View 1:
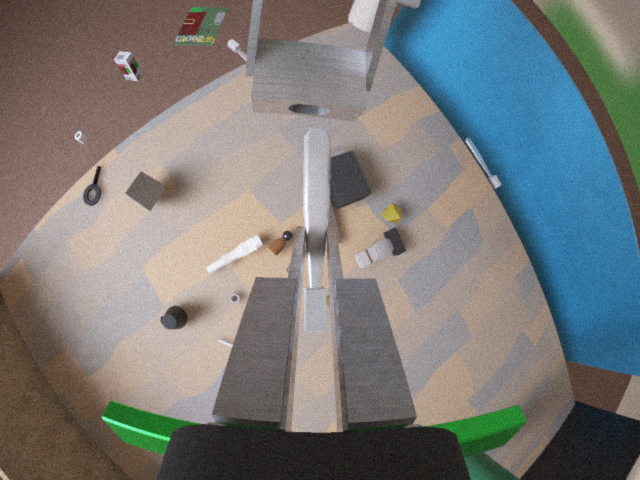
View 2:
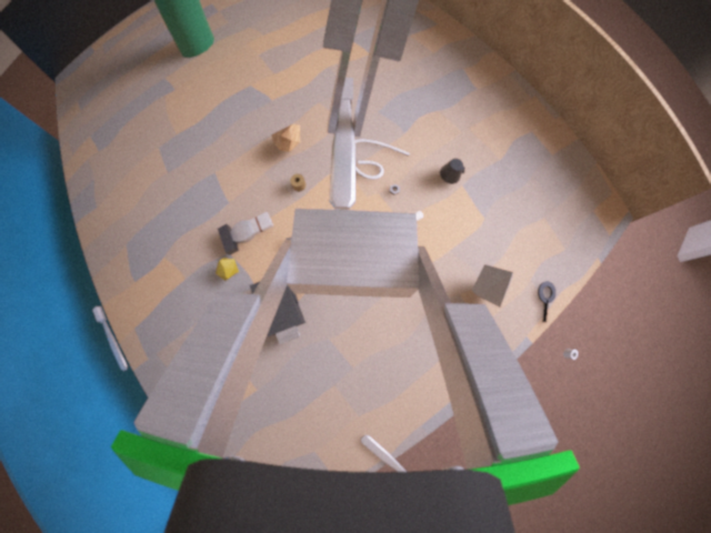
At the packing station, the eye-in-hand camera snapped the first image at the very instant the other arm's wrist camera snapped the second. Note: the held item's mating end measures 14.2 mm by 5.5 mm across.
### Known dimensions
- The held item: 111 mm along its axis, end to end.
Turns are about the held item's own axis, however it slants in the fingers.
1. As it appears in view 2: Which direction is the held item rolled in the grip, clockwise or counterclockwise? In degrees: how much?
counterclockwise, 10 degrees
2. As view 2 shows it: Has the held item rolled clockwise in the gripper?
no
